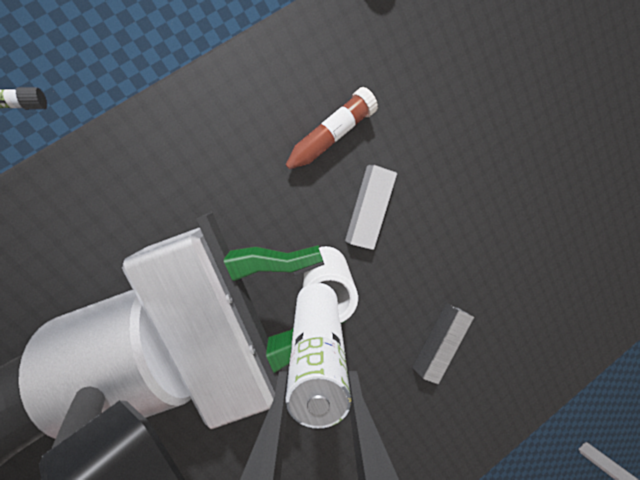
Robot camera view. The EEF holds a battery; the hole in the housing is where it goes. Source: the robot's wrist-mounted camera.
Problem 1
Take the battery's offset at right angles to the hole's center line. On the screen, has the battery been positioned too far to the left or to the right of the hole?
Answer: It has been positioned too far to the left.
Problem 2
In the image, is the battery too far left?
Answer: Yes
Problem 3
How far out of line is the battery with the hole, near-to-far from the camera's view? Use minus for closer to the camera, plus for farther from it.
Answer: -1.0 mm
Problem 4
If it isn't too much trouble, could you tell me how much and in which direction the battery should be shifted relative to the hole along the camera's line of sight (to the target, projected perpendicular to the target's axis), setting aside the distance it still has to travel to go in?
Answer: 1.0 mm away from the camera
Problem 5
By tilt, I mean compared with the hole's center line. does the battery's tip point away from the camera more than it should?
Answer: no
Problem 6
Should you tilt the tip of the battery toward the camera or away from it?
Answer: away
